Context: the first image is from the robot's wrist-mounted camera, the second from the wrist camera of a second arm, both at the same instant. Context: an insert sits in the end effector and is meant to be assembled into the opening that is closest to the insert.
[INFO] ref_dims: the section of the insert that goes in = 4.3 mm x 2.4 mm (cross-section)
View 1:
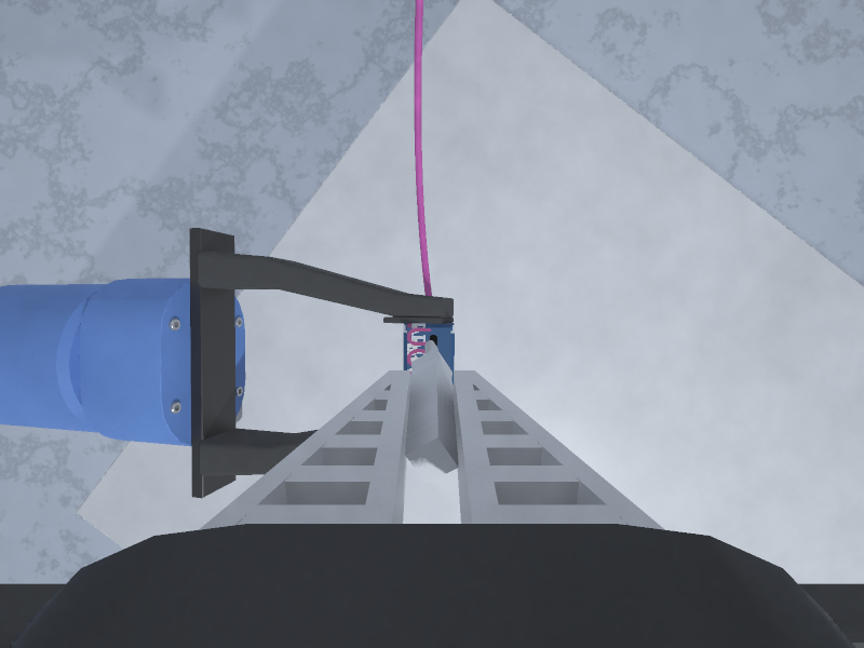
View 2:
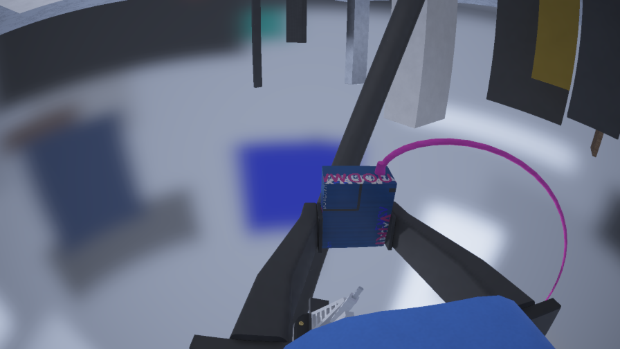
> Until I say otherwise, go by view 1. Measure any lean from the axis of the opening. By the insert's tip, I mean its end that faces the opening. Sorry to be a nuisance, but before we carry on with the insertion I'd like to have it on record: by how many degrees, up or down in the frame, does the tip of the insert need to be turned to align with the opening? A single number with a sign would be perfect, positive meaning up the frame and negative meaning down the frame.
-19°
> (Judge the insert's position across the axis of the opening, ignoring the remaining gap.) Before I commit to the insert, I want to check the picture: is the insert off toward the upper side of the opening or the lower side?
It's off toward the upper side in the picture.
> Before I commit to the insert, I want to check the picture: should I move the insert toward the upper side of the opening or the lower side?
Move it toward the lower side in the picture.
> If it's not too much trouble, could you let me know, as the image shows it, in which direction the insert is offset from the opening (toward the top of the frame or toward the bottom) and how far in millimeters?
Toward the top of the frame, 2 mm
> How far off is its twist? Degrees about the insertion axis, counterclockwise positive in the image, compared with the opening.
+32
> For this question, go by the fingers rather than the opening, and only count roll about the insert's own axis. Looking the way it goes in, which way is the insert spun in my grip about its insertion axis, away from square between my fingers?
Counterclockwise
